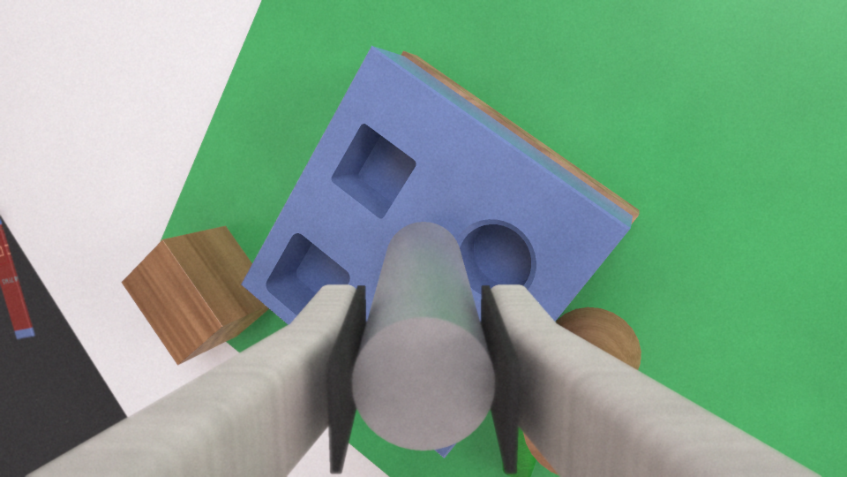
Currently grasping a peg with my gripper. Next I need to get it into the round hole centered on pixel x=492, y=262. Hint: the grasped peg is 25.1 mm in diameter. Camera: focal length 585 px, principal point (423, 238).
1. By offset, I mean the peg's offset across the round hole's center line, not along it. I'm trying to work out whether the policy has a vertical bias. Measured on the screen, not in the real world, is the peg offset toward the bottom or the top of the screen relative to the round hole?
Top
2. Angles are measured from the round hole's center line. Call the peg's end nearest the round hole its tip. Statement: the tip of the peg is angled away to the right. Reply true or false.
false
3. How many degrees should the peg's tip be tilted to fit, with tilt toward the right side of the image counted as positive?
21°
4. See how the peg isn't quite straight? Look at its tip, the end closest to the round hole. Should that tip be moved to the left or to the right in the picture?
Right
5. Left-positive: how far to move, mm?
-21 mm
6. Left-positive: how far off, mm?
21 mm
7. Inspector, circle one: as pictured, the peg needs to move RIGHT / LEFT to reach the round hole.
Right
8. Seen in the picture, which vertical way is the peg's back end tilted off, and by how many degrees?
Down, 2°
